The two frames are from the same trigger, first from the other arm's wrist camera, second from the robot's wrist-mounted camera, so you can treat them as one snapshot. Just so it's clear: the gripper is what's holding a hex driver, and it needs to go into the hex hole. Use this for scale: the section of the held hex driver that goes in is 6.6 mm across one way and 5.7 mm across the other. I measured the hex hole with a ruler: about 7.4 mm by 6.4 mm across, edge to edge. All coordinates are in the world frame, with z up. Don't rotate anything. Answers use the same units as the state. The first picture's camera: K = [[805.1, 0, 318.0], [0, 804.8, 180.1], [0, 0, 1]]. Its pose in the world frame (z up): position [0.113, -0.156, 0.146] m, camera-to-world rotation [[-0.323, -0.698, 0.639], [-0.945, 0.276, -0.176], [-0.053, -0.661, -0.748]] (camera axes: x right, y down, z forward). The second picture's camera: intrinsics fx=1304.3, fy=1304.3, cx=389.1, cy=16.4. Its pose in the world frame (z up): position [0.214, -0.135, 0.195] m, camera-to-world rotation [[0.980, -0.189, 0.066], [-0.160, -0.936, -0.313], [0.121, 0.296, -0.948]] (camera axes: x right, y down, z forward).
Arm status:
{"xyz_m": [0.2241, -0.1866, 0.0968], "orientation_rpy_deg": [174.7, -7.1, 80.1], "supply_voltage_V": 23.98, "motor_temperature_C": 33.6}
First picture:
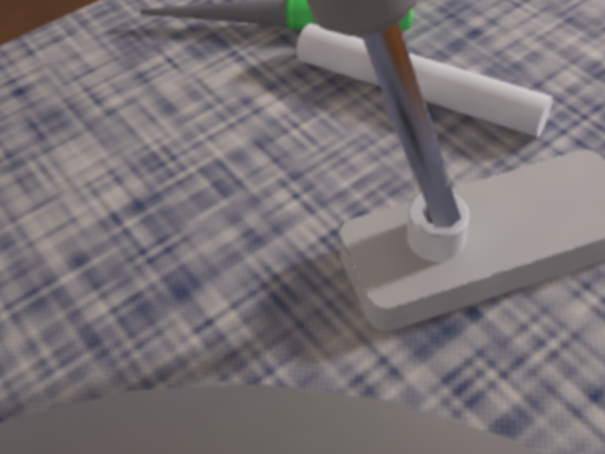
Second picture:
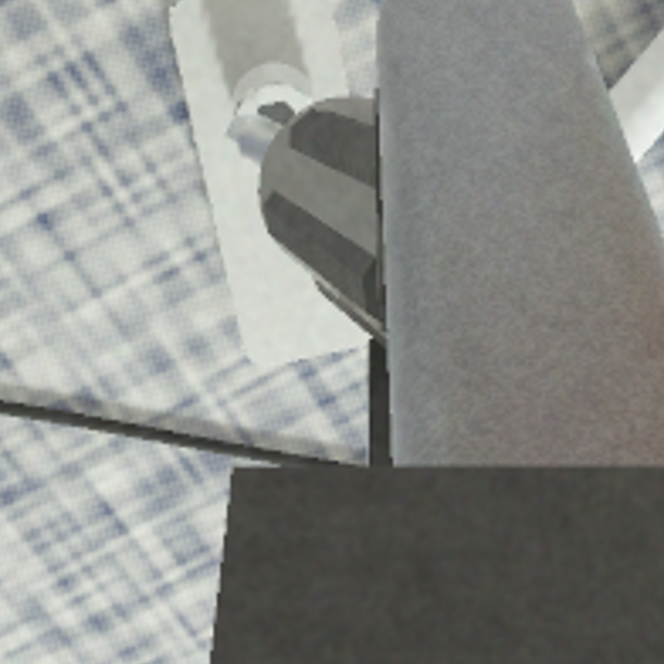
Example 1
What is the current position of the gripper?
[0.2241, -0.1866, 0.0968]
